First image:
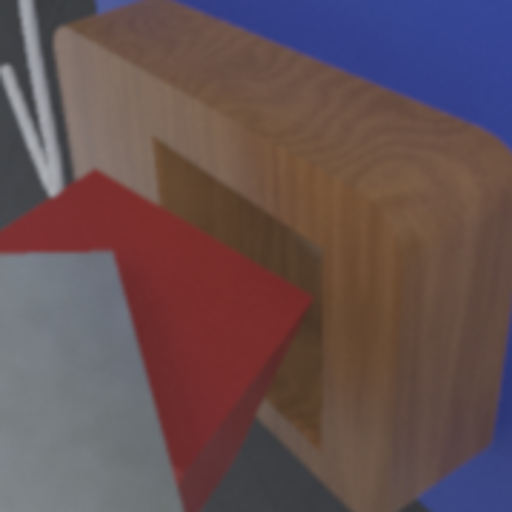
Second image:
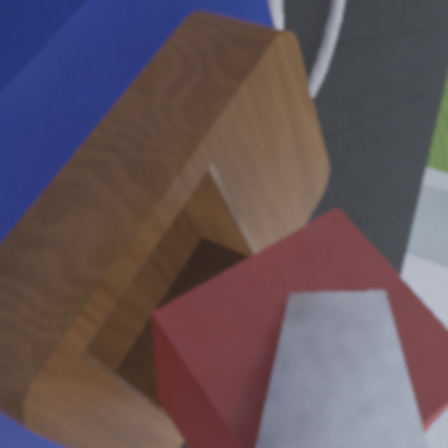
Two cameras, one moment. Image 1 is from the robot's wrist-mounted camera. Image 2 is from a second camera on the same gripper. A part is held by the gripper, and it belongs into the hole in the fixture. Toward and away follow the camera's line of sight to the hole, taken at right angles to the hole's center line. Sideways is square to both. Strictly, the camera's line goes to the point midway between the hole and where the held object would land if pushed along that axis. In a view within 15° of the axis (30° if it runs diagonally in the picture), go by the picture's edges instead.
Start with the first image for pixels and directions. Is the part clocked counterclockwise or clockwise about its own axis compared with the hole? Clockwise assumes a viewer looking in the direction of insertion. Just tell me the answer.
Clockwise
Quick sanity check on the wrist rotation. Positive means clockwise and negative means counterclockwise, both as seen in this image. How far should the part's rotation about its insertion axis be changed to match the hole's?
-16°
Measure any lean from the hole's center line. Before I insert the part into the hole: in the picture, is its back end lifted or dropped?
Dropped
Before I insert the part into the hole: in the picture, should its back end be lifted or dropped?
Lifted
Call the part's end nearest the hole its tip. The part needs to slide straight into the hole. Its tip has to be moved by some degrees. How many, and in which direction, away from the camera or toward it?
24 degrees, toward the camera.
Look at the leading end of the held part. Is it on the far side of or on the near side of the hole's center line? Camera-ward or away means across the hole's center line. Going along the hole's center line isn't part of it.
Far side
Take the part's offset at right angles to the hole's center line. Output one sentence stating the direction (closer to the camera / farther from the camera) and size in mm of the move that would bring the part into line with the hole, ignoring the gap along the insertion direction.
Move it 3.0 mm closer to the camera.
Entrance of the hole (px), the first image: (232, 285)
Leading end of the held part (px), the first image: (164, 316)
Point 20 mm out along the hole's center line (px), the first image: (138, 333)
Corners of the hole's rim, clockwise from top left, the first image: (155, 141), (318, 251), (317, 445), (172, 308)
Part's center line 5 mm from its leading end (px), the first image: (150, 331)
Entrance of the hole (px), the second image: (189, 297)
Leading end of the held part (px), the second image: (244, 306)
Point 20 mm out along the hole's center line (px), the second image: (268, 332)
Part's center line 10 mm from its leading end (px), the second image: (272, 344)
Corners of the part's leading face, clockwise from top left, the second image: (151, 313), (337, 206), (306, 302), (157, 399)
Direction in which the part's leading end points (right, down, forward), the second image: [-0.62, -0.67, 0.40]
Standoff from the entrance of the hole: 13.1 mm
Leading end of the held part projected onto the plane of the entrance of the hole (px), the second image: (193, 284)
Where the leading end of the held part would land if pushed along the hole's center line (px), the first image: (223, 285)
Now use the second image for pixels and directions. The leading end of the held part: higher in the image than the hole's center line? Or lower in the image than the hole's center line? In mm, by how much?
Higher, 2.8 mm
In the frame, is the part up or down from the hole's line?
It's up from the line in the frame.
